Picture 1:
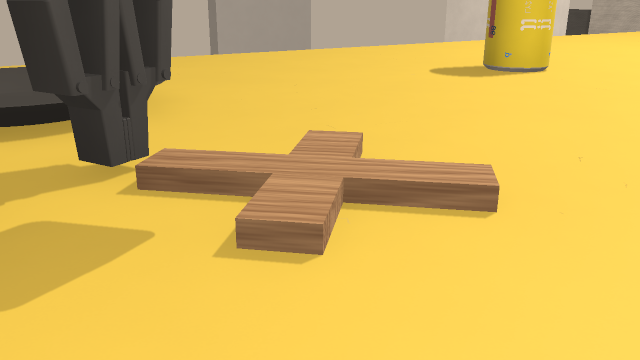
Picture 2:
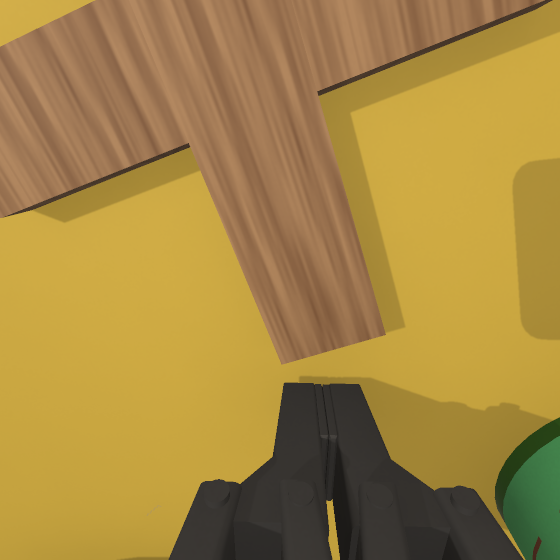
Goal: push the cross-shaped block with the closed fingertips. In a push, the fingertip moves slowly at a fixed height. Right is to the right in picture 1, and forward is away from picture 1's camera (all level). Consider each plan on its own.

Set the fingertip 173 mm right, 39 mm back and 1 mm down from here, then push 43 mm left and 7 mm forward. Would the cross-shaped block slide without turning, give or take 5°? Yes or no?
Yes

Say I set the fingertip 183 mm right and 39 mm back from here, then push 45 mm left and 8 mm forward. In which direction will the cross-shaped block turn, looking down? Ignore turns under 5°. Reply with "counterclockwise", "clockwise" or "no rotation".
no rotation

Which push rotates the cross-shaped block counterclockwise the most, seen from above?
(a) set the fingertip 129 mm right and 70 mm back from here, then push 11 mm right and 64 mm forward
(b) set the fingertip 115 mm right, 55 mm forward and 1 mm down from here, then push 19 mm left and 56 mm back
(a)

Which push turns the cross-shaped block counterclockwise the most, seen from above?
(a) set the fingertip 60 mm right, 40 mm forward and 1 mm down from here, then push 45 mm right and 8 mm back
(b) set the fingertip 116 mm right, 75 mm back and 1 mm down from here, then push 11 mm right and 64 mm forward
(b)

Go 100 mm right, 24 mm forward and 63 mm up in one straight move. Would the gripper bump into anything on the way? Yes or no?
No
